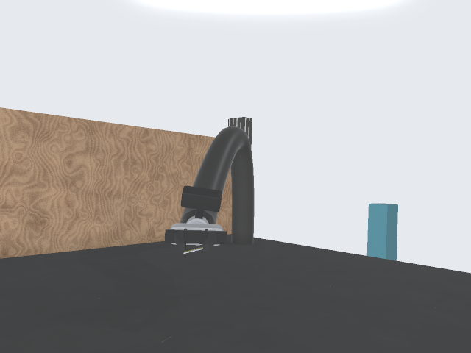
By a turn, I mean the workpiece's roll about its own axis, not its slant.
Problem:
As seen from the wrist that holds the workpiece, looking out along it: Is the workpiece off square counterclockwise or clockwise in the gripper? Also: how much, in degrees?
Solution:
Clockwise, 15°
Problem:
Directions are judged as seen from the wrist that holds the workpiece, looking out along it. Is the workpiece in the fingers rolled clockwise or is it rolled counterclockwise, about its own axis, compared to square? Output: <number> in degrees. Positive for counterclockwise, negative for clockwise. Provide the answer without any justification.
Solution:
-15
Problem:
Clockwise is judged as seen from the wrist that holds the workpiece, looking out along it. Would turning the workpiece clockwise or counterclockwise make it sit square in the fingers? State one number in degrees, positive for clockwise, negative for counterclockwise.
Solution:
-15
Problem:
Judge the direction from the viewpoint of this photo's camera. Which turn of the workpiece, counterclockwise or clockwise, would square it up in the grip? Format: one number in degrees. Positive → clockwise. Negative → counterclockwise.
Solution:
15
